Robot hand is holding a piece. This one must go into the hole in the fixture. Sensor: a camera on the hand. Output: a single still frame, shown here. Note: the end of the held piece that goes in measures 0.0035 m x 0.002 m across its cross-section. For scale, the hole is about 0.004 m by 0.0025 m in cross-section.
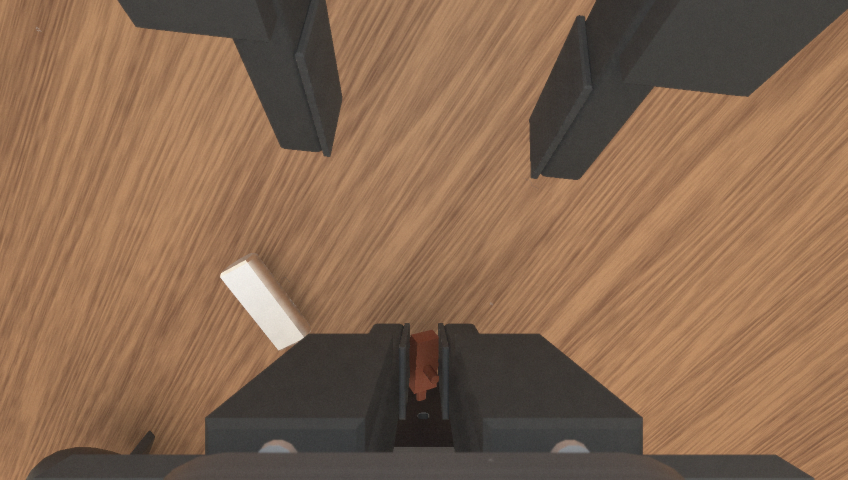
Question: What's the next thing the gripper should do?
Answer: Swing the piece's back end 3° left, pivoting on its tip. Twist it 27° clockwise, as seen from its back end. Shift the piece 0.8 mm right and 3.2 mm towards the camera. Then slide it straight in.

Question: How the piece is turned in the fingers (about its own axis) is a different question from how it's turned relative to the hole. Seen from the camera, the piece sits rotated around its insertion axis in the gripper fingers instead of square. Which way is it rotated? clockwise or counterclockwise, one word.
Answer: counterclockwise

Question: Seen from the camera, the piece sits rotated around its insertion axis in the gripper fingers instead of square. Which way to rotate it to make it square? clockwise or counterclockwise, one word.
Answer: clockwise

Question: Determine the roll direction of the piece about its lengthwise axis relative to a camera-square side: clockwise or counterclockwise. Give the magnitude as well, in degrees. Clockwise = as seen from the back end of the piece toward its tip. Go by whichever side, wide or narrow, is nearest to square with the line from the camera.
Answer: Hard to tell from this view: probably between 20° counterclockwise and 51° counterclockwise. I'd look again from closer, or from another side.

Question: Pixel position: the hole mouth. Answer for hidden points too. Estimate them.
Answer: (423, 415)

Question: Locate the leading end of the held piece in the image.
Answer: (421, 398)

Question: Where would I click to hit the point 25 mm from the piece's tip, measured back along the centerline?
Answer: (425, 339)

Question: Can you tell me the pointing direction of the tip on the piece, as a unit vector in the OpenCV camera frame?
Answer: [-0.06, 0.93, 0.35]

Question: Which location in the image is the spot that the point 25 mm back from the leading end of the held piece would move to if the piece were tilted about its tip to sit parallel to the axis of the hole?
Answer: (420, 339)

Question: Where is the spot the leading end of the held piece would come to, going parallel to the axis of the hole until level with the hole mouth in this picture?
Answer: (421, 409)

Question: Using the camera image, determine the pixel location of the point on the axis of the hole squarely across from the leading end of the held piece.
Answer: (423, 405)
